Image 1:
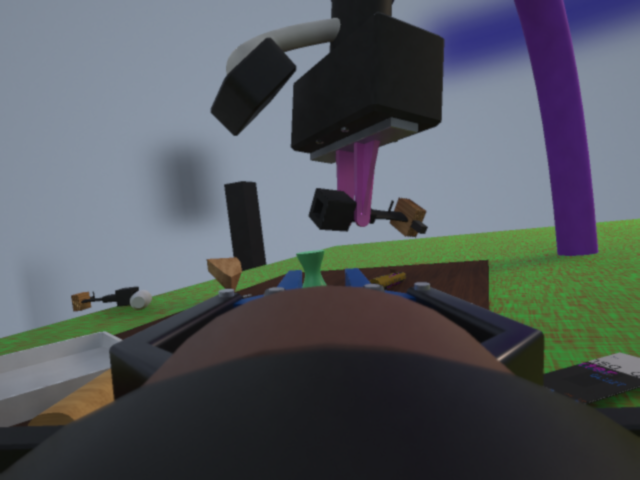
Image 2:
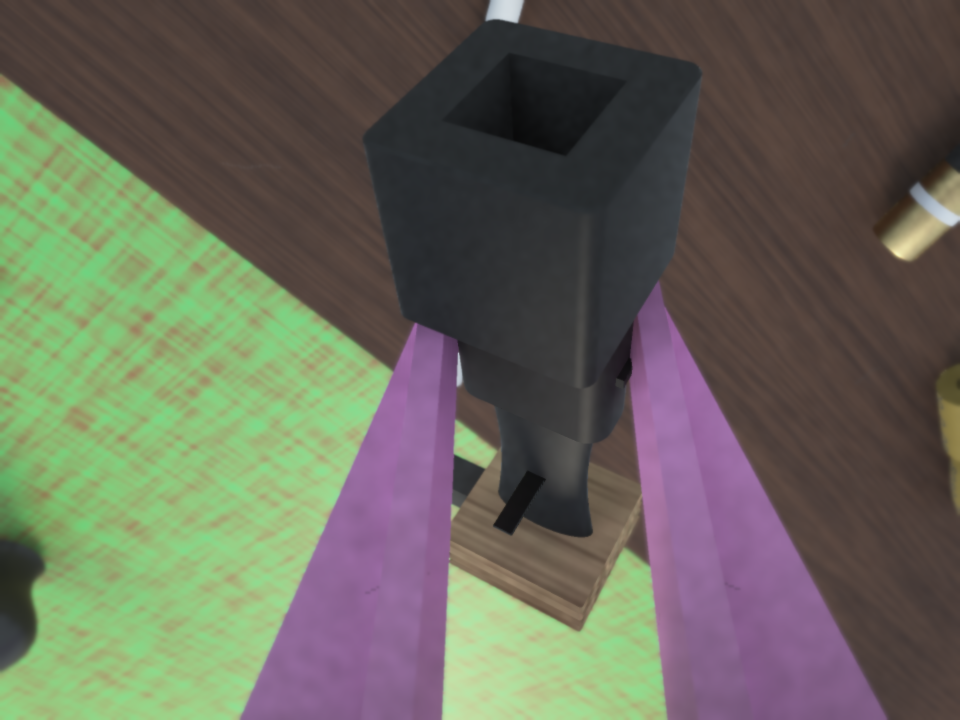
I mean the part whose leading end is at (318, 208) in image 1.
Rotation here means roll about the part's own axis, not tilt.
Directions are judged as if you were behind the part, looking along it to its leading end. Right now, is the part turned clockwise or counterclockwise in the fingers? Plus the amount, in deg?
29° counterclockwise
